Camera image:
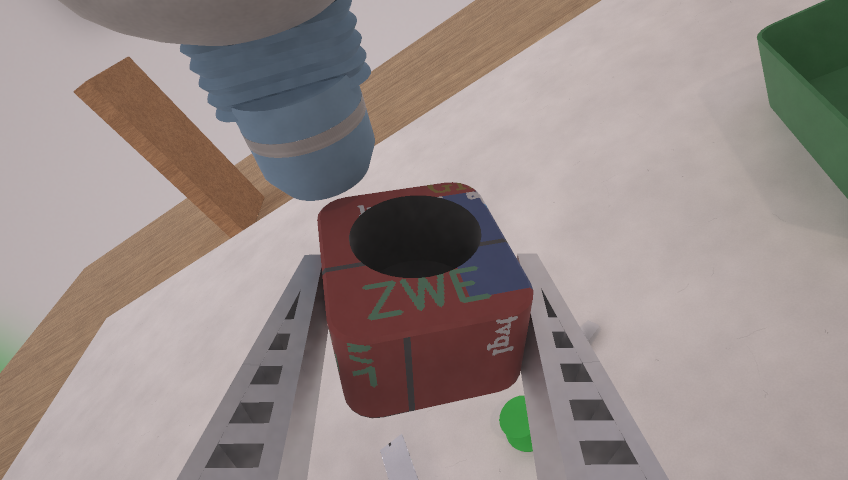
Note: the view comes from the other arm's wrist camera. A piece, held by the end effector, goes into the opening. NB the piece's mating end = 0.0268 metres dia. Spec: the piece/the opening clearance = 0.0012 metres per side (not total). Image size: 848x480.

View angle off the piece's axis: 58 degrees
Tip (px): (326, 172)
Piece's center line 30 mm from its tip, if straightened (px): (303, 41)
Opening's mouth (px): (415, 232)
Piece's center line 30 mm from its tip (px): (277, 49)

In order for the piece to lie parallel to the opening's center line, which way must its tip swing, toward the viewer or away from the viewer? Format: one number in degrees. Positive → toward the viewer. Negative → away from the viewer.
3
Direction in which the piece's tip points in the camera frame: [0.18, 0.70, 0.69]

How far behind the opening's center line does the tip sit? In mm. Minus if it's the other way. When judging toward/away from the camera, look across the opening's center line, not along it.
18.5
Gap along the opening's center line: 6.7 mm

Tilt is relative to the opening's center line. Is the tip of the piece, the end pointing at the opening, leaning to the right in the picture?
Yes
